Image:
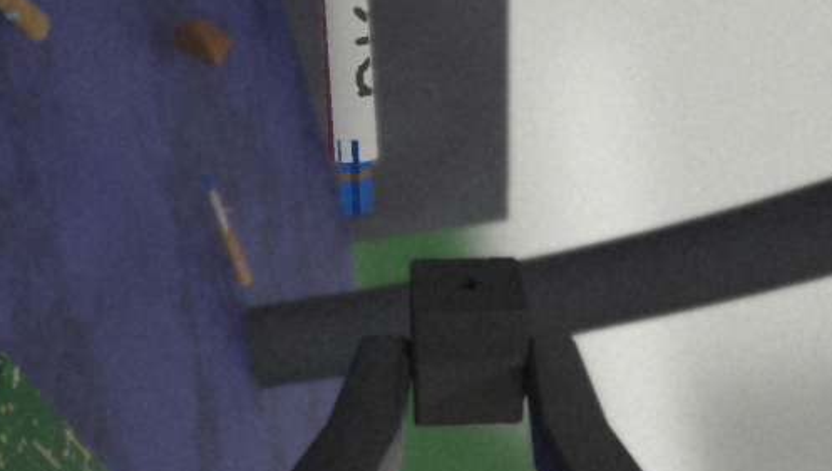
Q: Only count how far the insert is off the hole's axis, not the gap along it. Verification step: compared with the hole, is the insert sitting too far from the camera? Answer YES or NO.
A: NO
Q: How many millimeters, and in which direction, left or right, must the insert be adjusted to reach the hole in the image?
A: 16.3 mm, right
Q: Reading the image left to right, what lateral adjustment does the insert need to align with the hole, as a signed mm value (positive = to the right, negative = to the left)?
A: +16.3 mm
